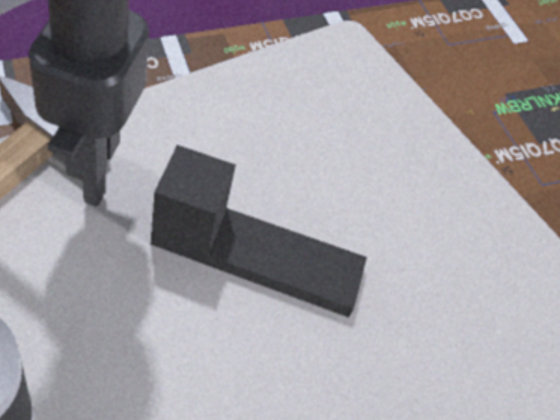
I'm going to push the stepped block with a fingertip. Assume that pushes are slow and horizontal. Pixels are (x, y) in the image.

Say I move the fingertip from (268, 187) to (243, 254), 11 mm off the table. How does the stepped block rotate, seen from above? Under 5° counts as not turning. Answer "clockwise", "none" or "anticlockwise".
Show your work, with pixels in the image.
In the image, it goes mostly down.
The center of mass is at (223, 224). Projected to the push's height, it's at (221, 234).
The push's line passes right of the center of mass.
Pushing down, right of the center of mass, turns it clockwise.
Answer: clockwise
